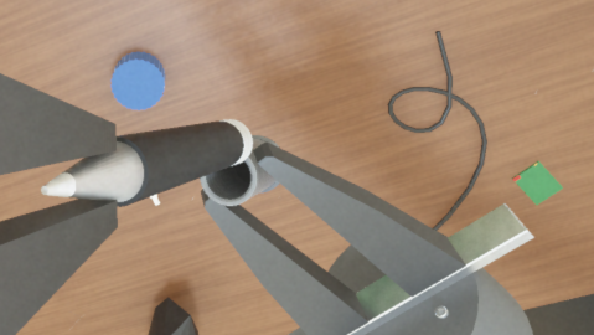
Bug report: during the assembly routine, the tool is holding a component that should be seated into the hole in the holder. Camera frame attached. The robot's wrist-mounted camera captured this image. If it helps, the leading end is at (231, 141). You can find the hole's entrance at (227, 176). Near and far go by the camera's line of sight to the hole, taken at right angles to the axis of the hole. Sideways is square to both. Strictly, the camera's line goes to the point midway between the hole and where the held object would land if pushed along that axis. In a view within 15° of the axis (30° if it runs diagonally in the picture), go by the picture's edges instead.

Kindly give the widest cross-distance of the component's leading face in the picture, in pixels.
40 px
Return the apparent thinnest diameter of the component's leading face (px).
38 px
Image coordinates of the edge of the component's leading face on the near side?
(249, 135)
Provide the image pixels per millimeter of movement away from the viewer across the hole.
2.6
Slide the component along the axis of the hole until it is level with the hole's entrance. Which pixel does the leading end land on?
(231, 141)
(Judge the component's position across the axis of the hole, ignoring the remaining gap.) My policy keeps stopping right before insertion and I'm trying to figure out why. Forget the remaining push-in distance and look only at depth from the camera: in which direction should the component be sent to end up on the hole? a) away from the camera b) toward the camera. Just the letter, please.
a
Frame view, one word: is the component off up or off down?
up
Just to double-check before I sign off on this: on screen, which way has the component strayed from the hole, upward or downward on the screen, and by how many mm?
Upward, 11.4 mm
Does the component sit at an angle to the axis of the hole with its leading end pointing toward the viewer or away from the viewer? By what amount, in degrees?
0°
